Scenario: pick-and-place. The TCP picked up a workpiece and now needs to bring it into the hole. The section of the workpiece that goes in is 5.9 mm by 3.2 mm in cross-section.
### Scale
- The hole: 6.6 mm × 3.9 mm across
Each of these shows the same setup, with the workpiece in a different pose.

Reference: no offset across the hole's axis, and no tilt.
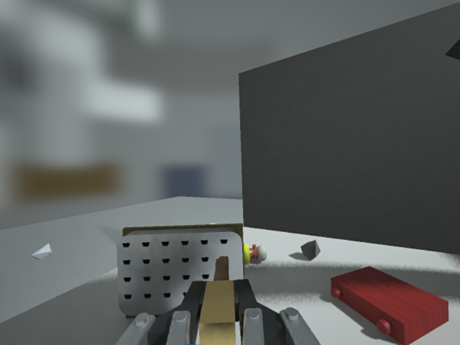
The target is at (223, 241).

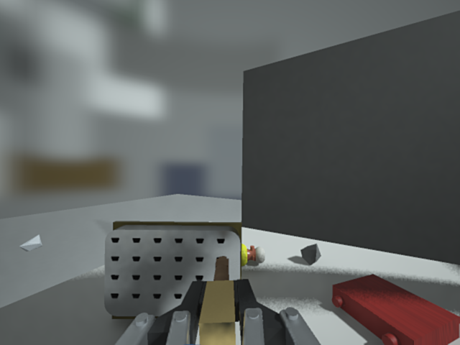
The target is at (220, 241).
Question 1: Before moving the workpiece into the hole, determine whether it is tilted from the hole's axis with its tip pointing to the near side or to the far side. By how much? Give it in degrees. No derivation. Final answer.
0°
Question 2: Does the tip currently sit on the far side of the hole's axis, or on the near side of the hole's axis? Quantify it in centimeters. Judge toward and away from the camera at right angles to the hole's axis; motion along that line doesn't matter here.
0.49 cm to the far side

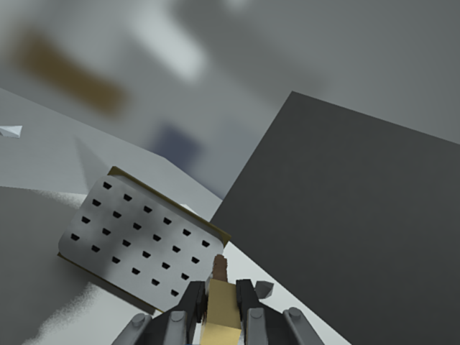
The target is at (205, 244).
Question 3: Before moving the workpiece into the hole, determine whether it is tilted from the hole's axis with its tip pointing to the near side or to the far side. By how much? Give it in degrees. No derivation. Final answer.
0°
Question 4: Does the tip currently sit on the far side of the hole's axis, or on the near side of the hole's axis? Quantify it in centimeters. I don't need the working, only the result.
0.28 cm to the far side
